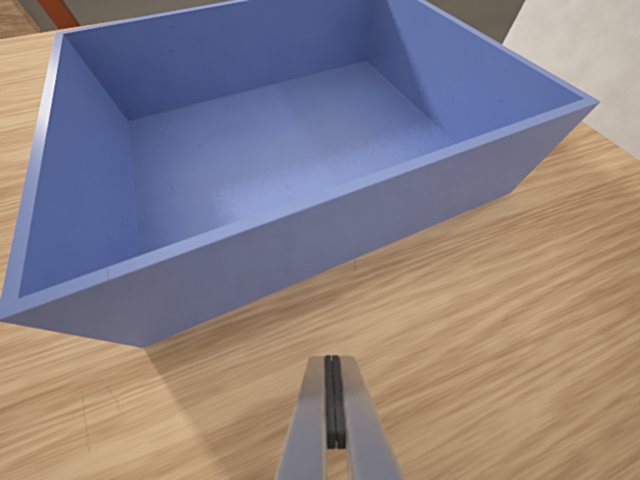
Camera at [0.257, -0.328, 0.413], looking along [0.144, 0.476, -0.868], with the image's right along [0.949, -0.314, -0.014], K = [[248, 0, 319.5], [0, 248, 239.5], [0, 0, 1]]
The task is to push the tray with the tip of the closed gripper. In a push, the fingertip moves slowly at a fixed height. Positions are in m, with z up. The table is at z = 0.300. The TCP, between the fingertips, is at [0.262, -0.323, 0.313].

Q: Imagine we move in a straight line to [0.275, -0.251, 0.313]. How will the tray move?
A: It slides along with almost no turn.

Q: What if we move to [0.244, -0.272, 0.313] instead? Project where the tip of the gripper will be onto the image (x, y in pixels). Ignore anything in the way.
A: [256, 255]

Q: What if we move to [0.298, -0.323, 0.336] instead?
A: [445, 314]

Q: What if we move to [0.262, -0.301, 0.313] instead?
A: [313, 304]
